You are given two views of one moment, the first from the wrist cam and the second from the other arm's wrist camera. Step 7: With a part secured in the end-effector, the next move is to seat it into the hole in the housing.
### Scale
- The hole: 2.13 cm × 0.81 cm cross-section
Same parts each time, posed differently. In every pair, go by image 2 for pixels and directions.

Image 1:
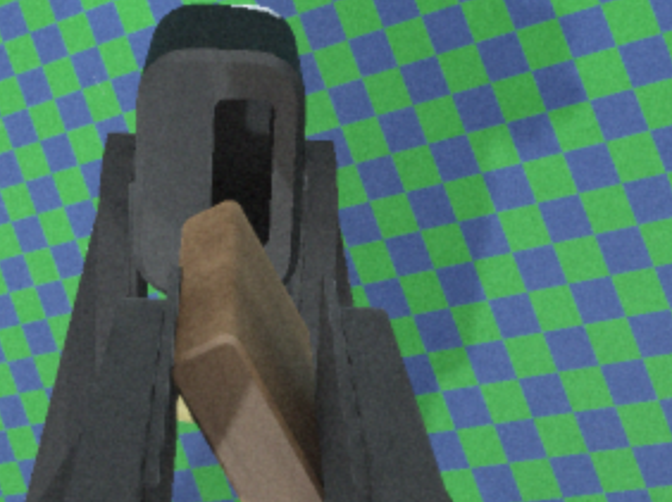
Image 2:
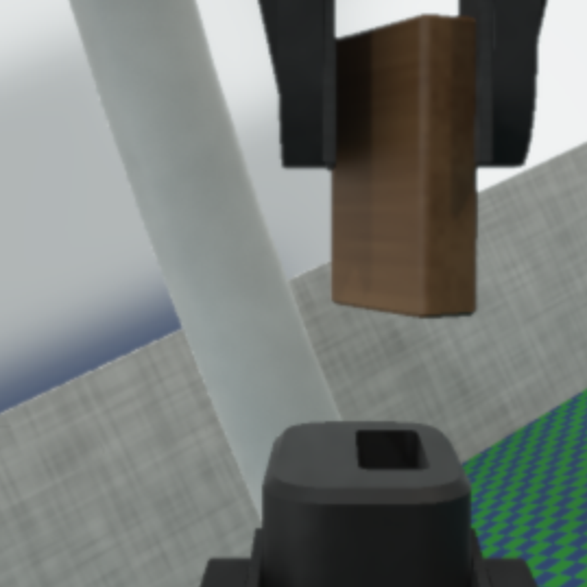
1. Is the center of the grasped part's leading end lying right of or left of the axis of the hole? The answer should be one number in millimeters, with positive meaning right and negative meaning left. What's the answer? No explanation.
1.1
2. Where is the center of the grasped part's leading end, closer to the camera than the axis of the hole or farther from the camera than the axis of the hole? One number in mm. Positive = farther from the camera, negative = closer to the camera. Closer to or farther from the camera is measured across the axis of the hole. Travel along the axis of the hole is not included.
-6.4
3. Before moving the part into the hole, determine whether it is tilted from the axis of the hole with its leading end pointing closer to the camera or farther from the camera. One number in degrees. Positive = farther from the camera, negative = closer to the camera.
0.0
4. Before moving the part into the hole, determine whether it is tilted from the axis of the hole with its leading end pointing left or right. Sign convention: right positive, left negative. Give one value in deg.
0.0
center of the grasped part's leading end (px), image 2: [399, 309]
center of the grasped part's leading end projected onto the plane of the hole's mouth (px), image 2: [399, 460]

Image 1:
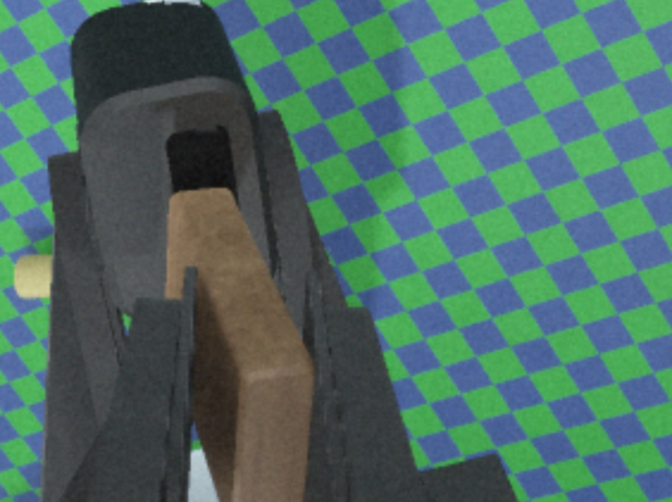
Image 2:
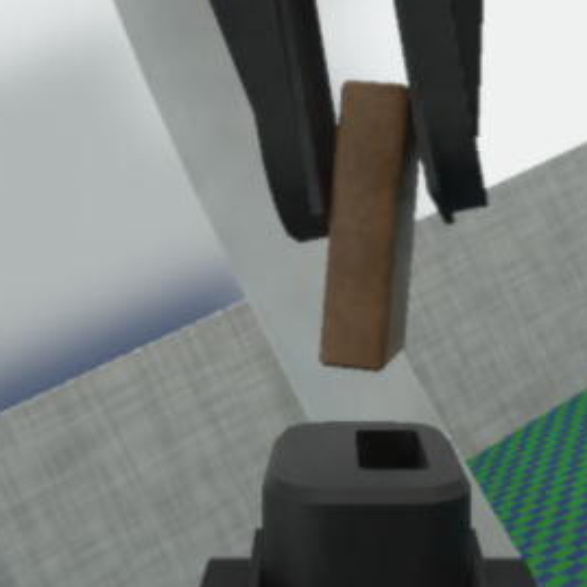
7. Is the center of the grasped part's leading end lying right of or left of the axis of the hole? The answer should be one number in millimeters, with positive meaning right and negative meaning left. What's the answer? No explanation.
-3.1
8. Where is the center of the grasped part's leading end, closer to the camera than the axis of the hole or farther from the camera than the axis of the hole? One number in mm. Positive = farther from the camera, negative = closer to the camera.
-0.9
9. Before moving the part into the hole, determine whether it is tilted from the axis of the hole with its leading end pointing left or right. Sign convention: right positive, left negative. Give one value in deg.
-4.7
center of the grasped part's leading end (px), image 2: [364, 357]
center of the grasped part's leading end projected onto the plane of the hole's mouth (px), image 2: [363, 449]

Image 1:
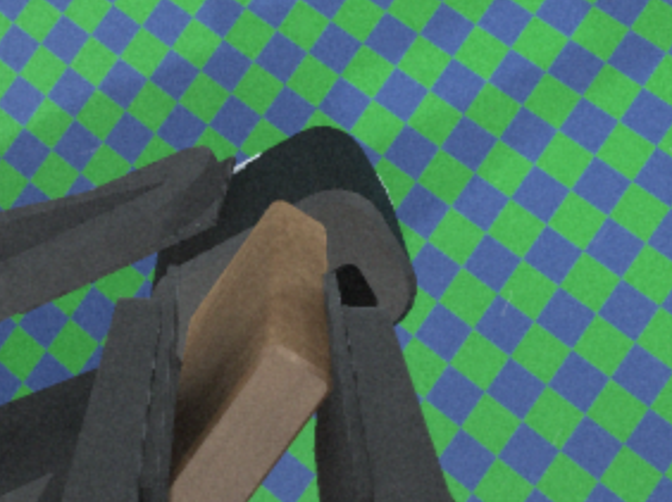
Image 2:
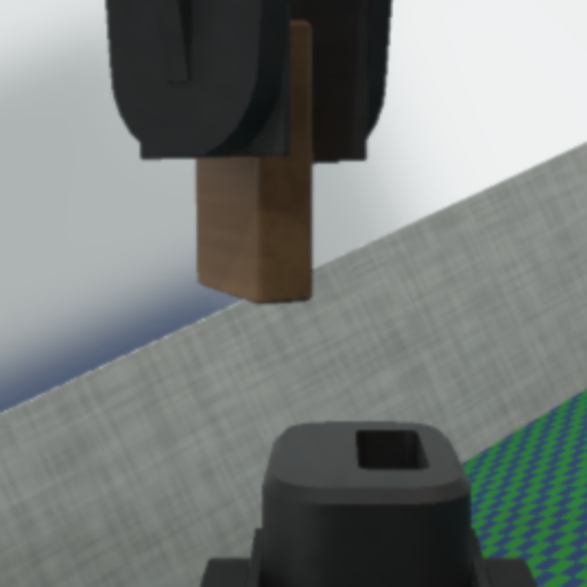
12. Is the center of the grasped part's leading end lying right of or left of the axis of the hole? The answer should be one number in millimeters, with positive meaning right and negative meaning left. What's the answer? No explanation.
-16.8
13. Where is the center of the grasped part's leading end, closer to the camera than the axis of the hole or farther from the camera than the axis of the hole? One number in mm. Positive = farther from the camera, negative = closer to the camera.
2.5
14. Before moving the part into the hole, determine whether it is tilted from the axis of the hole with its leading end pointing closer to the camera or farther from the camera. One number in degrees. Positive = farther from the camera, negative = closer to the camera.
3.4
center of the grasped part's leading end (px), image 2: [252, 292]
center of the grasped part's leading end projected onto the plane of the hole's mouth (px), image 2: [252, 443]

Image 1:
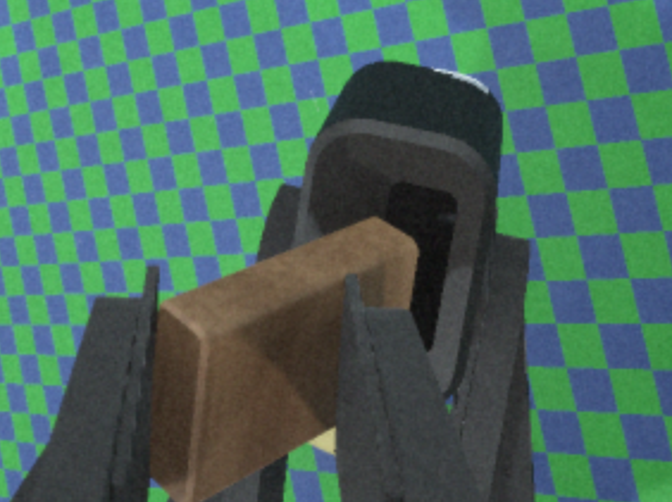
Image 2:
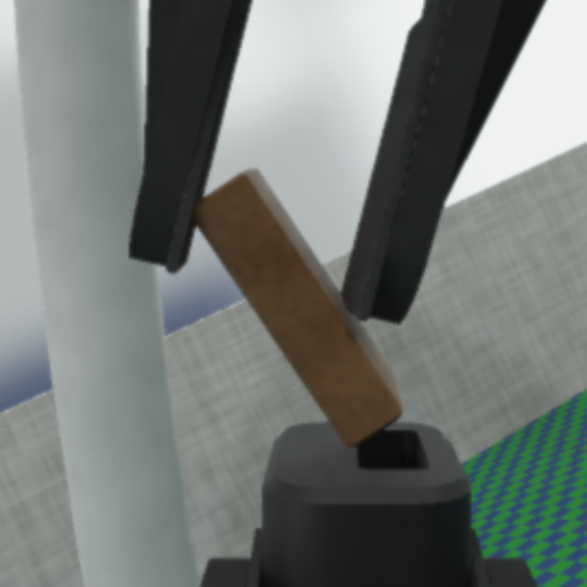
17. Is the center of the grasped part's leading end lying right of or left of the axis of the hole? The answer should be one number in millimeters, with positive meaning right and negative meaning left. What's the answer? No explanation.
-2.0
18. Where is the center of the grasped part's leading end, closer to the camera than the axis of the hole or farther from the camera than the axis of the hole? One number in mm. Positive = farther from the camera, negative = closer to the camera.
-2.7
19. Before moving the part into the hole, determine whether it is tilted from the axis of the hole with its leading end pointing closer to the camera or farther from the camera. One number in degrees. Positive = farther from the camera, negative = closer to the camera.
6.0
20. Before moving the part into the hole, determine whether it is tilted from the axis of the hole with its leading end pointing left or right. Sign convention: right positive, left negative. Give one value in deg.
33.1
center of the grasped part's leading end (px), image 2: [373, 409]
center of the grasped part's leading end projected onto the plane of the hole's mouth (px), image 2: [373, 453]

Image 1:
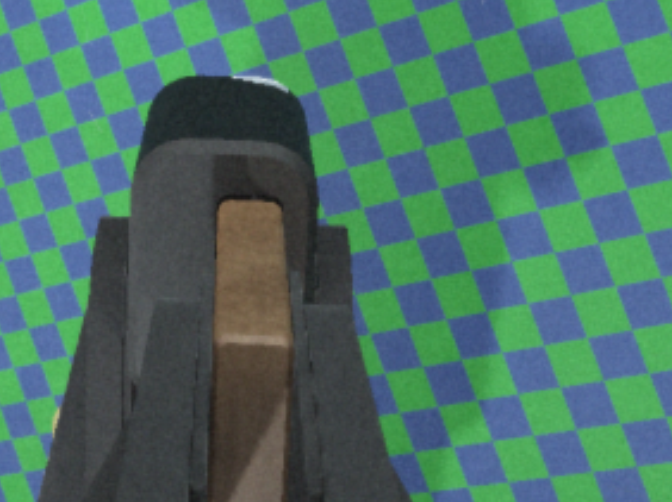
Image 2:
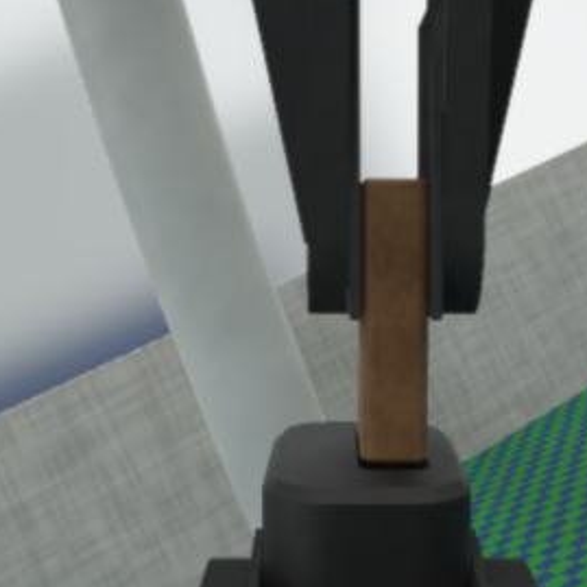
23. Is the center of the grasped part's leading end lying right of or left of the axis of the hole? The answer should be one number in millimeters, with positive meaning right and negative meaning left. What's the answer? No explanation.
0.0
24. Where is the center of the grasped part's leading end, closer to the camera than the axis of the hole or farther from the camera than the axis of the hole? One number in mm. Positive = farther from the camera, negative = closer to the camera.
0.0
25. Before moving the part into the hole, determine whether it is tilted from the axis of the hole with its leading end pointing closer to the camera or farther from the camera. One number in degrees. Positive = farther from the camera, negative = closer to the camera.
0.0
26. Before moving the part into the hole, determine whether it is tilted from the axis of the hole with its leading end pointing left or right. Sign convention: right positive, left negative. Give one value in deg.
0.0
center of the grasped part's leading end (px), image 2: [390, 443]
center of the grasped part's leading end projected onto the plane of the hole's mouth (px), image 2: [389, 448]
